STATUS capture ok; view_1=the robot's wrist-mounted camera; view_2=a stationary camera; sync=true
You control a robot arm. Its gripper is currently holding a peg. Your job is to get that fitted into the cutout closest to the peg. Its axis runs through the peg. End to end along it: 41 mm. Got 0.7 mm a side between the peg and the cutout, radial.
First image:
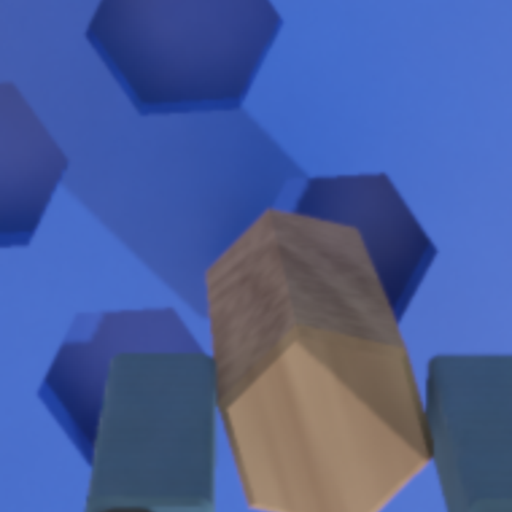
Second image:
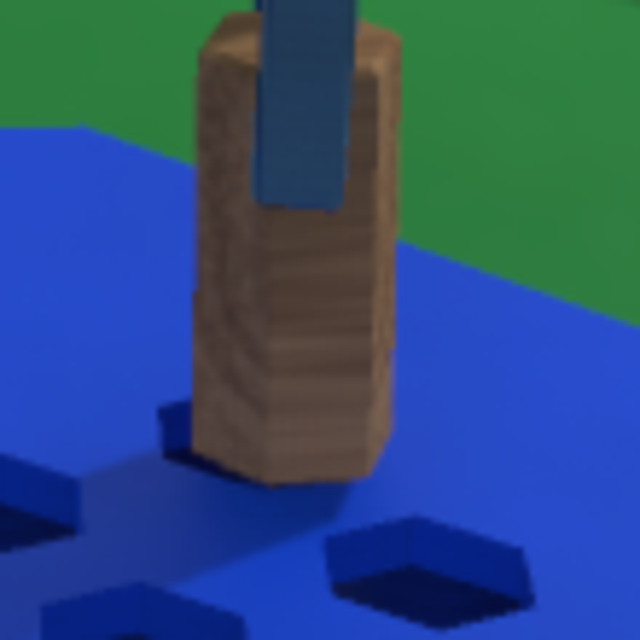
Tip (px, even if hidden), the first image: [293, 290]
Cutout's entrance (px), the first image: [340, 257]
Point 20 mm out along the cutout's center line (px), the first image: [353, 322]
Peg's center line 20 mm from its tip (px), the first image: [308, 350]
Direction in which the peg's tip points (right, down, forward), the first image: [-0.01, -0.17, 0.99]
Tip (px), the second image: [291, 448]
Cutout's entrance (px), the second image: [256, 437]
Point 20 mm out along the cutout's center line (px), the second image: [270, 248]
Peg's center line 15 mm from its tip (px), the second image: [294, 302]
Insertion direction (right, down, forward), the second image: [0.00, 0.94, 0.34]
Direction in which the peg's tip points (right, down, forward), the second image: [0.04, 0.95, 0.30]
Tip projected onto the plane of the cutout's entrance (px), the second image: [290, 466]
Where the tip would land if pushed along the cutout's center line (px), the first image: [292, 284]

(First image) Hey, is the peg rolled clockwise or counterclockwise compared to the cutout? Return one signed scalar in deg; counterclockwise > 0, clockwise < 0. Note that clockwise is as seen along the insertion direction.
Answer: -18

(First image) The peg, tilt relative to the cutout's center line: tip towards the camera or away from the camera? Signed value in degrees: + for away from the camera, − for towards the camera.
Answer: 2

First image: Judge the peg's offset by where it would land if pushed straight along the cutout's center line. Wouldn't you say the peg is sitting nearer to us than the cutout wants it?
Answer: No

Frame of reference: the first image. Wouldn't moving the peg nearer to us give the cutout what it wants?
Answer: Yes

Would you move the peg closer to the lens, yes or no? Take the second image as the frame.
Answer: No
